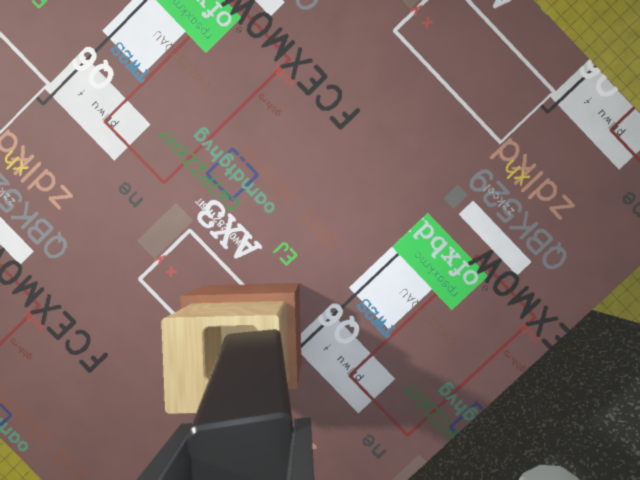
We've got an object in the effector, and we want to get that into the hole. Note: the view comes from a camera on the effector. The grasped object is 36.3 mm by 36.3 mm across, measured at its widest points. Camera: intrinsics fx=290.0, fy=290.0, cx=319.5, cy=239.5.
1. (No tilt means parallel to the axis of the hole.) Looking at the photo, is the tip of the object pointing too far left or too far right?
It's pointing too far left.
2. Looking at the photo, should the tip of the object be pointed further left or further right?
It should be pointed further right.
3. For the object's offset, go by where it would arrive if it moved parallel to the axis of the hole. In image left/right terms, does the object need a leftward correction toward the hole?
Yes
